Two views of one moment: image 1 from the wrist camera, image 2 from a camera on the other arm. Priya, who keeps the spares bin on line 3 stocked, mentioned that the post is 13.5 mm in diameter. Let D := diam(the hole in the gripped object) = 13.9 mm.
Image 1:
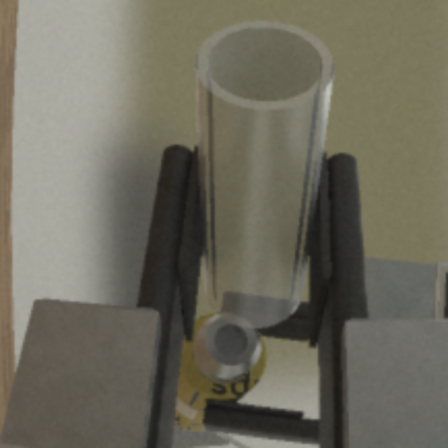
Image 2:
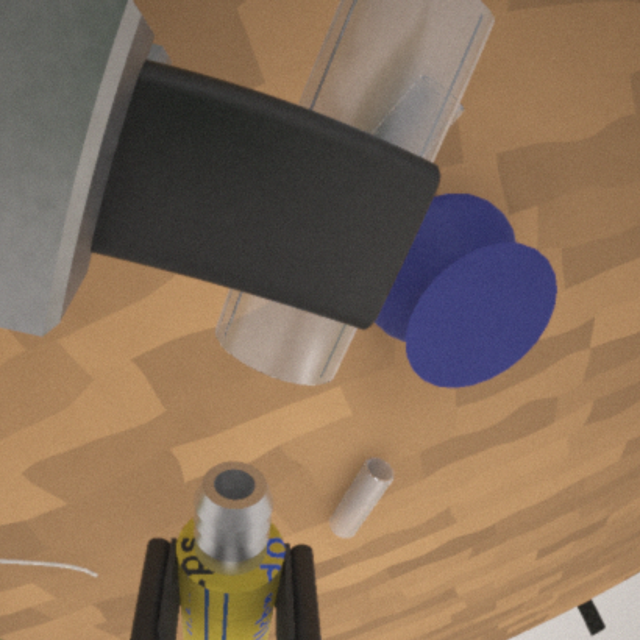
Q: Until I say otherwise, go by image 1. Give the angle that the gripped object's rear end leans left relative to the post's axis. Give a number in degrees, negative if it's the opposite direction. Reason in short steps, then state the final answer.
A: Leading end at (253, 286)
30 mm back along its center line: (259, 168)
If it were straight, that would be at (286, 225)
The difference has a component of 25.1 px left
At about 7.37 px/mm, that's 25.1 / 7.37 = 3.4 mm
Its rear end leans asin(3.4 / 30) = 7° that way, so its leading end points right
Answer: 7
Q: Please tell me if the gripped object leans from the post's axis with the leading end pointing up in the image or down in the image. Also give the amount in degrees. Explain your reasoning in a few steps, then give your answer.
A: Leading end at (253, 286)
30 mm back along its center line: (259, 168)
If it were straight, that would be at (286, 225)
The difference has a component of 59.2 px up in the image
At about 6.84 px/mm, that's 59.2 / 6.84 = 8.7 mm
Its rear end leans asin(8.7 / 30) = 17° that way, so its leading end points down in the image
Answer: Down, 17 degrees
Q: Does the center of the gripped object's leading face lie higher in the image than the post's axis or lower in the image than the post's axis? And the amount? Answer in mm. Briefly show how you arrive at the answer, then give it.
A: Leading end at (253, 286), post at (231, 340)
Gap along the axis ≈ 25.9 mm
Pushed straight on, it lands at (234, 320)
Its miss has a component of 19.8 px up in the image
Scale that way ≈ 4.79 px/mm
Offset = 19.8 / 4.79 = 4.1 mm
Answer: Higher, 4.1 mm
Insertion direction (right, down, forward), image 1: [-0.16, 0.53, 0.83]
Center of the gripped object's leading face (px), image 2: (275, 351)
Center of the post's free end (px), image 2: (234, 484)
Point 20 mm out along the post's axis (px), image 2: (240, 384)
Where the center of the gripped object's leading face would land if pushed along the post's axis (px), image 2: (260, 486)
